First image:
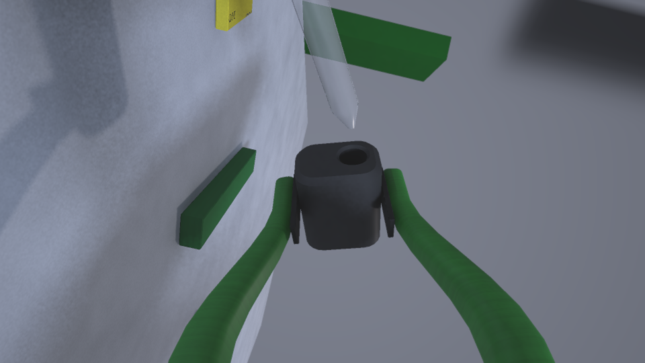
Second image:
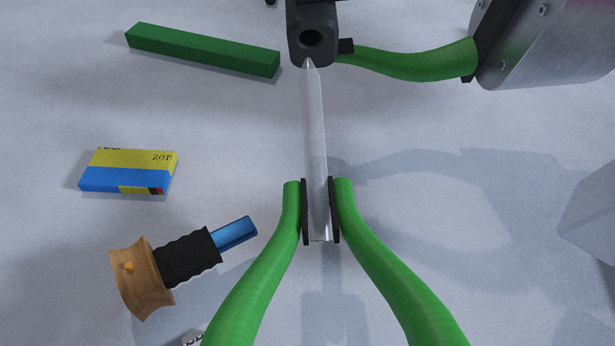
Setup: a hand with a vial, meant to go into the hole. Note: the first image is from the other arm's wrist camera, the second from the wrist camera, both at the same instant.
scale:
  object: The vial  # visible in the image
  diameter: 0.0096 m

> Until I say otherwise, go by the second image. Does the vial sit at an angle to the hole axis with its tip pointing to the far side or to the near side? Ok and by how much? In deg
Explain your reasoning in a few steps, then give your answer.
If it were straight, the vial would be seen about 49° from end-on
It's seen about 62° from end-on
Its back end leans 62 - 49 = 13° to the far side, so its tip points to the near side
Answer: near side, 13°

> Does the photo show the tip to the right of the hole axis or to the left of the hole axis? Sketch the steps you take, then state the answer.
Tip at (307, 58), hole at (310, 39)
Gap along the axis ≈ 10.8 mm
Pushed straight in, it lands at (306, 40)
Its miss has a component of 3.7 px left
Scale that way ≈ 2.15 px/mm
Offset = 3.7 / 2.15 = 1.7 mm
Answer: left
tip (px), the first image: (351, 127)
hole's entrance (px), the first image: (352, 154)
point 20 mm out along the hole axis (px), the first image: (351, 106)
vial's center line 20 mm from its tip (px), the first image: (334, 76)
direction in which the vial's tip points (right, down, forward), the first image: [0.32, 0.71, 0.63]
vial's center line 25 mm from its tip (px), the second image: (311, 111)
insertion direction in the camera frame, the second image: [-0.06, -0.92, 0.38]
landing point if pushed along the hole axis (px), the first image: (352, 151)
